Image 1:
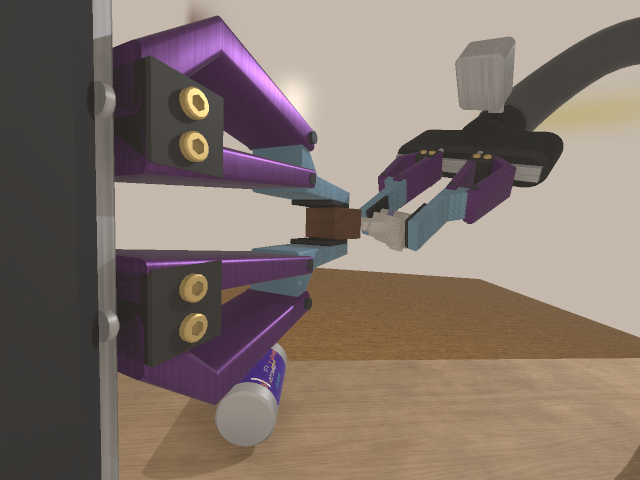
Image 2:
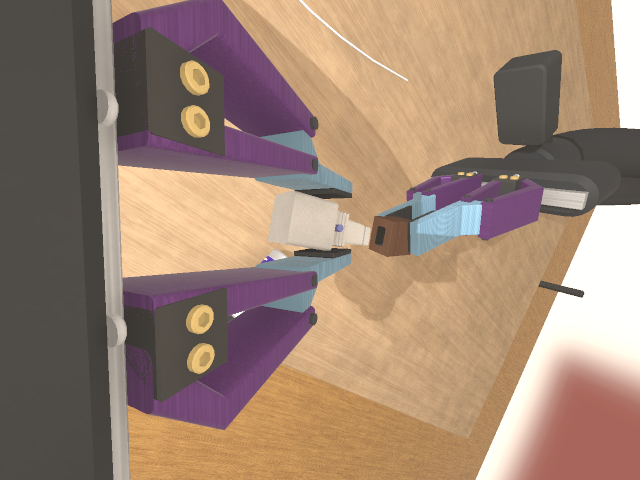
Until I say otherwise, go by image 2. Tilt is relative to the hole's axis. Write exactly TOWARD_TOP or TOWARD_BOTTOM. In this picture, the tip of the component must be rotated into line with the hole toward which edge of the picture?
TOWARD_TOP
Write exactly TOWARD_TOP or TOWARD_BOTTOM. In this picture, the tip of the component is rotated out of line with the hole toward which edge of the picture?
TOWARD_BOTTOM
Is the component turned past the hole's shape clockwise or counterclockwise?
counterclockwise
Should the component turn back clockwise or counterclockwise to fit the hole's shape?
clockwise
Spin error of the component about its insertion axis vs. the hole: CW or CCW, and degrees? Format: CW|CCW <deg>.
CCW 13
